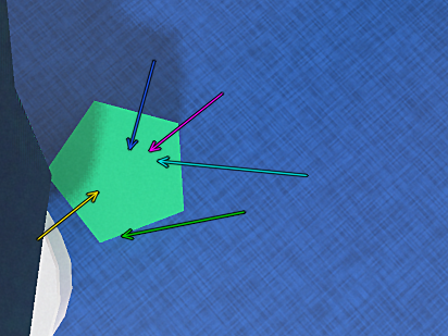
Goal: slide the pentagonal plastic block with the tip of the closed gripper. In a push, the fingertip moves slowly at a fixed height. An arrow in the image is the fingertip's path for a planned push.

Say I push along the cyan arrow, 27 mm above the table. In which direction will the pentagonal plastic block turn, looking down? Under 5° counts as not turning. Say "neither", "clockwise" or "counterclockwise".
counterclockwise

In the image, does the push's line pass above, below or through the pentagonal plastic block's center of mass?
Above it

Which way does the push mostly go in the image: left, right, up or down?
left

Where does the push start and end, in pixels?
From [306, 175] to [158, 161]
